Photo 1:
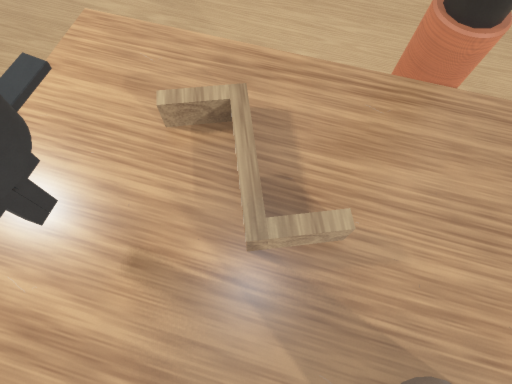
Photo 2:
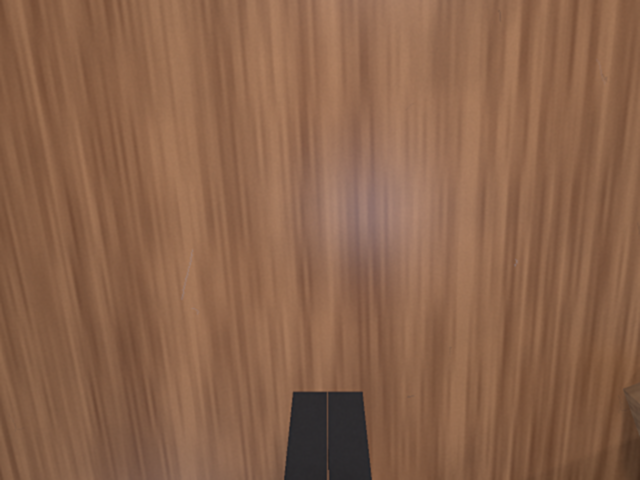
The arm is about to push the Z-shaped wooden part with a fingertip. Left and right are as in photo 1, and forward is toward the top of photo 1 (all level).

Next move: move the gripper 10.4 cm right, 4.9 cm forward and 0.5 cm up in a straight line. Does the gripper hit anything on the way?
No.
